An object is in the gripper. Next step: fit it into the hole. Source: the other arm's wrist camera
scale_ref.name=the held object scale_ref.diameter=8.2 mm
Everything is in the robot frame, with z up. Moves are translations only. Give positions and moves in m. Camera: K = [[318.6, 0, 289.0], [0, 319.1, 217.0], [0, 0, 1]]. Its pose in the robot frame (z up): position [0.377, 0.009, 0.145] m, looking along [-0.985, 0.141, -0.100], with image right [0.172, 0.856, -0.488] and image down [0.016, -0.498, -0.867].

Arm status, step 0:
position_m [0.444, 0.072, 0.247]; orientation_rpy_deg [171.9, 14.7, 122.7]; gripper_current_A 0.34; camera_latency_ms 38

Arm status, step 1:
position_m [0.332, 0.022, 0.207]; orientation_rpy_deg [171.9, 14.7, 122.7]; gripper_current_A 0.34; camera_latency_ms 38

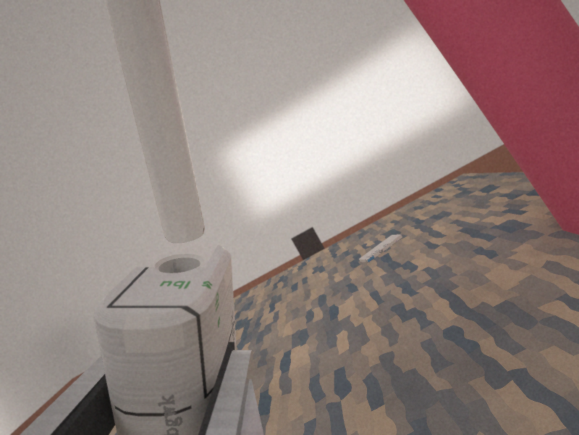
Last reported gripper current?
0.34 A
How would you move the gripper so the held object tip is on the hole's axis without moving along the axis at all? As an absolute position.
[0.328, 0.020, 0.209]
